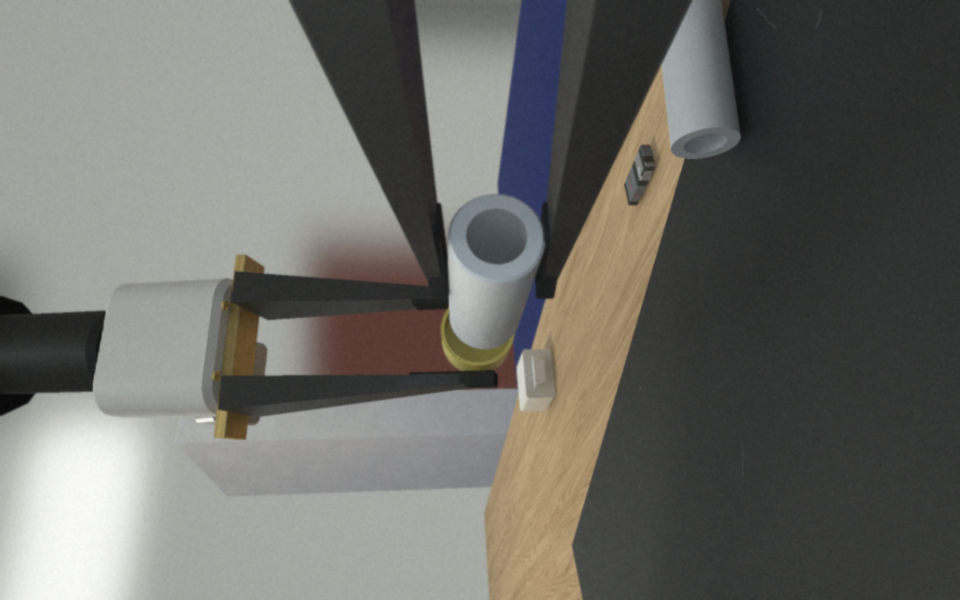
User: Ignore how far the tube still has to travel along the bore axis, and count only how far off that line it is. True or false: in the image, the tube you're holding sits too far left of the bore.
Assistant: False
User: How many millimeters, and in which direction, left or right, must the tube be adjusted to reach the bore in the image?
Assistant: 2.1 mm, left
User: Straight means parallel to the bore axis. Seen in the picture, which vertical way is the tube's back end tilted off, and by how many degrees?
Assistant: Up, 3°
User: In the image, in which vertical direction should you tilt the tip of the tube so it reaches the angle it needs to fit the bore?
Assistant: Up
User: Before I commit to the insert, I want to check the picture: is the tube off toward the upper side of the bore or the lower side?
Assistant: It's off toward the upper side in the picture.
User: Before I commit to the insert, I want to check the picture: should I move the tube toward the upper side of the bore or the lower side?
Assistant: Move it toward the lower side in the picture.
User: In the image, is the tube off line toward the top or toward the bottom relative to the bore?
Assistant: Toward the top
